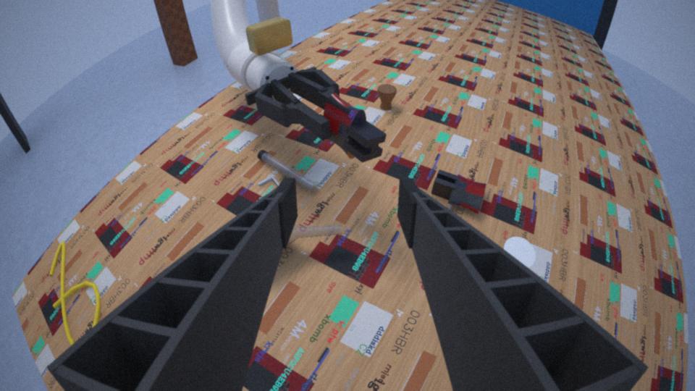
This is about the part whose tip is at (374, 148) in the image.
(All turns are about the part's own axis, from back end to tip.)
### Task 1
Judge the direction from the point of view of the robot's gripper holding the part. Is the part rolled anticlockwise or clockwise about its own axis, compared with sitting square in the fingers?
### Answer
Anticlockwise
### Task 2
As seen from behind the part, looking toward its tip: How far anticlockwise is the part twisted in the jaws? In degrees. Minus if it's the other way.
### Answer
13
